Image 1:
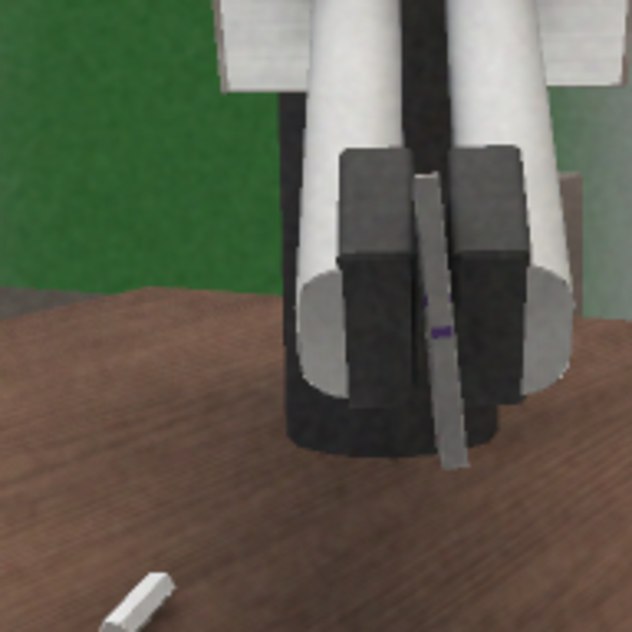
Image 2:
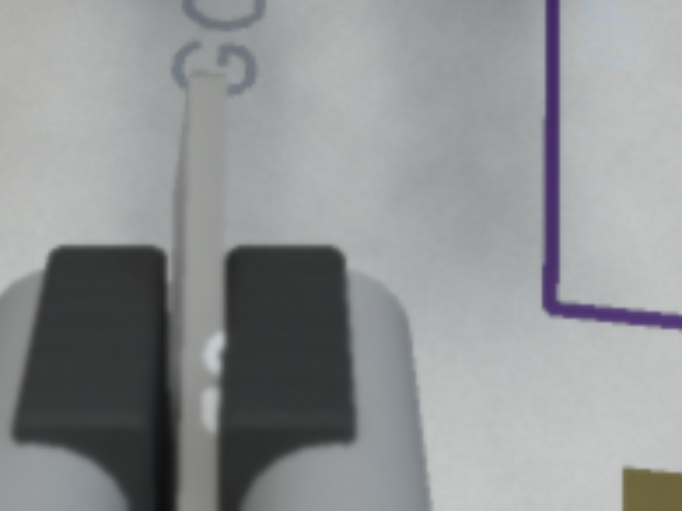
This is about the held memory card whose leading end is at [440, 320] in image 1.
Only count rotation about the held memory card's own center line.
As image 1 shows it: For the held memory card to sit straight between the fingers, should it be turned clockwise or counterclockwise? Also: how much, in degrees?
5 degrees clockwise
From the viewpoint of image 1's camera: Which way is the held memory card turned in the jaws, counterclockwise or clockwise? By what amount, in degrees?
5 degrees counterclockwise
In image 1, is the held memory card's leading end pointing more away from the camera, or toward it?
Toward
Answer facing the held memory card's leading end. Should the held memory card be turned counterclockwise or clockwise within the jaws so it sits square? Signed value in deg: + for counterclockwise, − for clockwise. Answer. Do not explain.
-5
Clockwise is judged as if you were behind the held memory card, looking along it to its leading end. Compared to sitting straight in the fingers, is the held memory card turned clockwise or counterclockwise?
Clockwise
